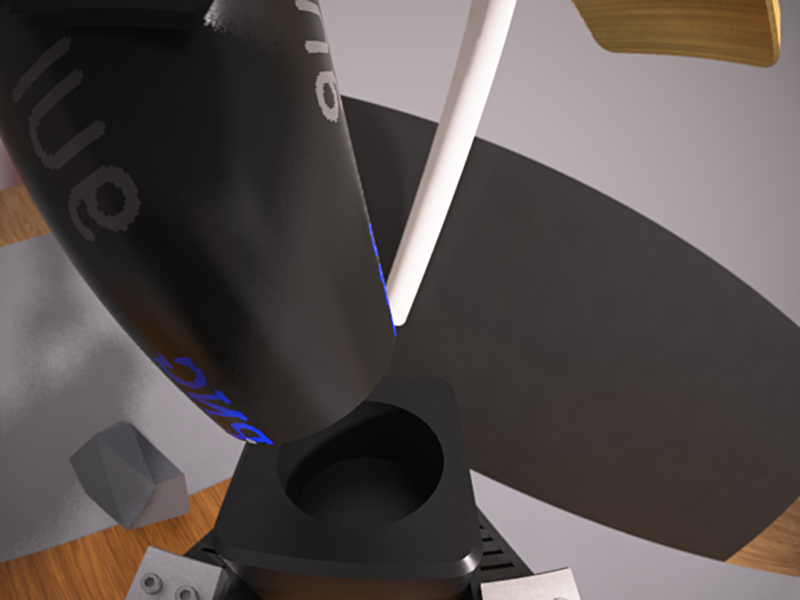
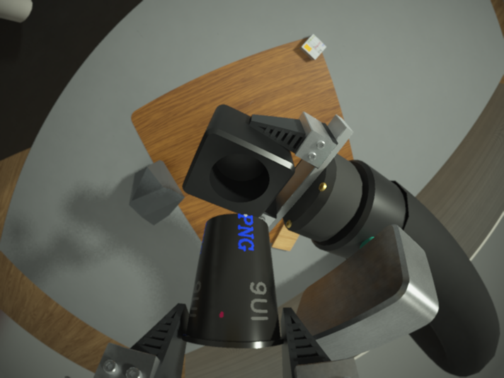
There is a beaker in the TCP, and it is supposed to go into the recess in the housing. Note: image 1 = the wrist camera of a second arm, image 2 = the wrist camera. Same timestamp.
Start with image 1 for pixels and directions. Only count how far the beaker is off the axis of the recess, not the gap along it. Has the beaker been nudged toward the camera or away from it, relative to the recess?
Toward it
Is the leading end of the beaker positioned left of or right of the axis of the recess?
left
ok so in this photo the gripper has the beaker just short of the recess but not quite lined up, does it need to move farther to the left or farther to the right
farther to the right
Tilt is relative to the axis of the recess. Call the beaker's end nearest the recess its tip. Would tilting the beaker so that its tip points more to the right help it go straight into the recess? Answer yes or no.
no
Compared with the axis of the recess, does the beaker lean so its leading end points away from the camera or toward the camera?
away
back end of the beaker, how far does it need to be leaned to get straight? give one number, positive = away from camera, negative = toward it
+5°
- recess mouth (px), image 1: (359, 455)
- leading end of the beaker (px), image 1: (296, 356)
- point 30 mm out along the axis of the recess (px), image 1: (346, 313)
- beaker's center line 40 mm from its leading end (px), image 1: (157, 62)
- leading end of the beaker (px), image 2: (236, 227)
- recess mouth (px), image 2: (239, 180)
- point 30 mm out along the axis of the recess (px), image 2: (235, 224)
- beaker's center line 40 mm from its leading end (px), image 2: (233, 319)
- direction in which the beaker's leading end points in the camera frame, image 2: [0.01, -0.82, 0.57]
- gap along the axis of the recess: 25 mm
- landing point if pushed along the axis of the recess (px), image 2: (239, 191)
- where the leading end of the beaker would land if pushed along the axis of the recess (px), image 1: (319, 469)
